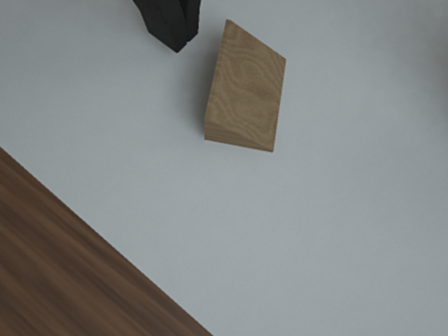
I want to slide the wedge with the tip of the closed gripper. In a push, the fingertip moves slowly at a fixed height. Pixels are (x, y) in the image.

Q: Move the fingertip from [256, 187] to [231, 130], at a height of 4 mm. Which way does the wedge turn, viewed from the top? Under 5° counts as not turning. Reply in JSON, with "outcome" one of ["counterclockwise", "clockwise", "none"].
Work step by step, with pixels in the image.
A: In the image, it goes mostly up.
The center of mass is at [239, 88]. Projected to the push's height, it's at [238, 93].
The push's line passes left of the center of mass.
Pushing up, left of the center of mass, turns it clockwise.
Answer: {"outcome": "clockwise"}
